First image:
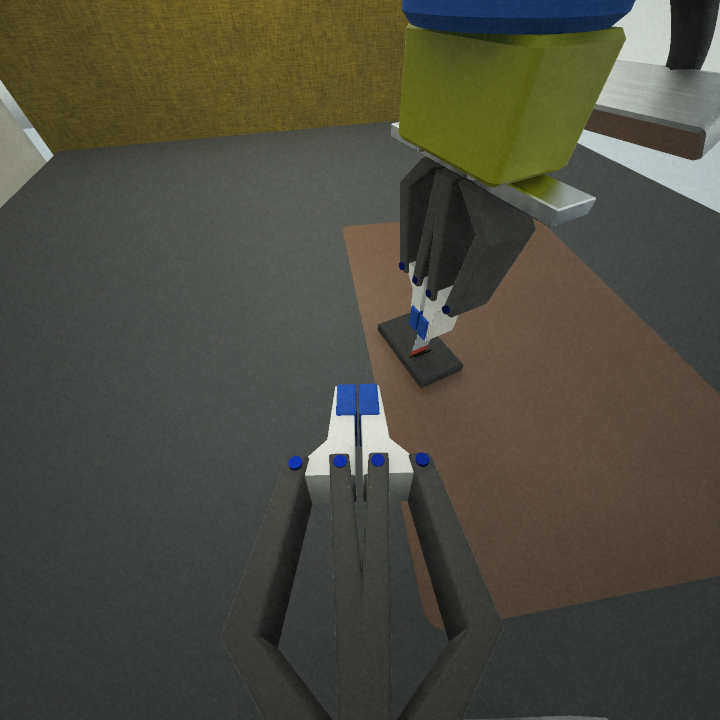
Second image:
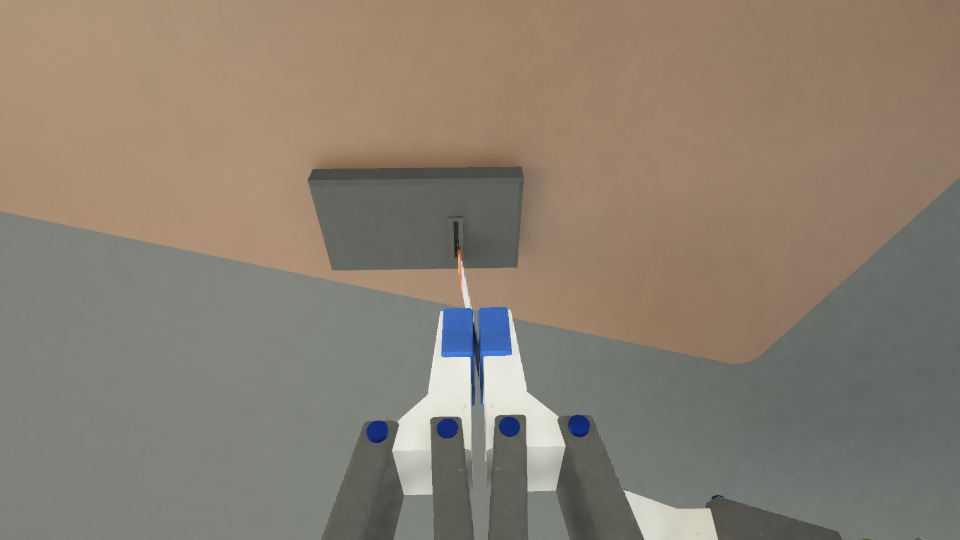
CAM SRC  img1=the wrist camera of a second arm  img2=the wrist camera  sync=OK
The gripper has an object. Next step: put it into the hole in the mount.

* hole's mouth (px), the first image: [423, 353]
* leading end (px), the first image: [417, 354]
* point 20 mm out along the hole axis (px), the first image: [427, 336]
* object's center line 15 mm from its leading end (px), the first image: [421, 343]
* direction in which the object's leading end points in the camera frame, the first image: [-0.05, 0.52, 0.85]
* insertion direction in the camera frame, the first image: [0.01, 0.62, 0.79]
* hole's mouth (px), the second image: [456, 240]
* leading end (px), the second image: [458, 259]
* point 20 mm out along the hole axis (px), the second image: [455, 279]
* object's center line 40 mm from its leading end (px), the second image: [475, 346]
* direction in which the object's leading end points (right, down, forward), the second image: [-0.16, -0.65, 0.75]
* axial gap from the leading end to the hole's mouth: 2.7 mm
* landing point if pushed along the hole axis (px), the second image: [458, 254]
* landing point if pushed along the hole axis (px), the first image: [416, 356]

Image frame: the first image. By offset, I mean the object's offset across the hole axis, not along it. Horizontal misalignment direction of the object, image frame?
left

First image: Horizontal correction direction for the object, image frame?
right

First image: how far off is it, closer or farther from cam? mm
closer, 4.8 mm

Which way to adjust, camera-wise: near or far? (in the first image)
Far.

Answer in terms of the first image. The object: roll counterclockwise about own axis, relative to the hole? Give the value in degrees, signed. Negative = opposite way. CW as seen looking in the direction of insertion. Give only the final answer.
+0.7

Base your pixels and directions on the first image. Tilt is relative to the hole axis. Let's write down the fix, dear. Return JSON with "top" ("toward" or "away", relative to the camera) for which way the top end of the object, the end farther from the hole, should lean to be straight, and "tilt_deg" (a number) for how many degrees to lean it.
{"top": "away", "tilt_deg": 5.3}

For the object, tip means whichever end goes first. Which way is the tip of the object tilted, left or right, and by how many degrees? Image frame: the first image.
Left, 5.4 degrees

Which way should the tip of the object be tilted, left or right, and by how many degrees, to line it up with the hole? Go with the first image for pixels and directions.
Right, 5.4 degrees

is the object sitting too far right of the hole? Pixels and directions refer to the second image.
yes

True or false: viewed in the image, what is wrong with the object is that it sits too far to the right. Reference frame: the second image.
True
